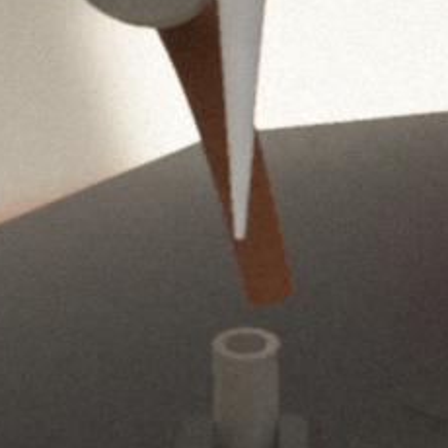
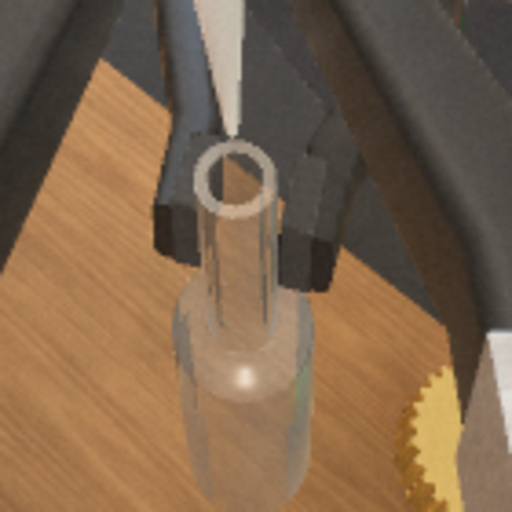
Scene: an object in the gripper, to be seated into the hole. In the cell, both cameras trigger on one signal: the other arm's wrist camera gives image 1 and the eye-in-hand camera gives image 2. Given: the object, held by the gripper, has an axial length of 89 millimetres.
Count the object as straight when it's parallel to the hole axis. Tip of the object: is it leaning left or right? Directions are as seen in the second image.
Right.
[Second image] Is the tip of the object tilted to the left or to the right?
The tip is tilted to the right.
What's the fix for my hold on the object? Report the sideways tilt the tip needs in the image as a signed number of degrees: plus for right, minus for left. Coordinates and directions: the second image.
-2°
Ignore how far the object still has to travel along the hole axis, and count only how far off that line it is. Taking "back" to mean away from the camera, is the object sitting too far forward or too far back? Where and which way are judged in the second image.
too far forward
